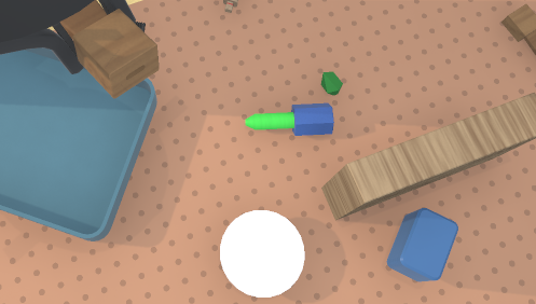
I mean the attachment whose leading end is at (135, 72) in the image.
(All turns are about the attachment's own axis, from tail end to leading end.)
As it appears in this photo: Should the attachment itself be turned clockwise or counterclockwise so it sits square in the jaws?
counterclockwise
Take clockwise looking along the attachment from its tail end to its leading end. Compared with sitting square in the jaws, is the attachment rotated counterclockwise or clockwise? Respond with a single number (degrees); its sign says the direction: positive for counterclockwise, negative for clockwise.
14
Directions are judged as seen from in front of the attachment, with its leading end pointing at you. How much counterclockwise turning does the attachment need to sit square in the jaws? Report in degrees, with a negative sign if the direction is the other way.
14
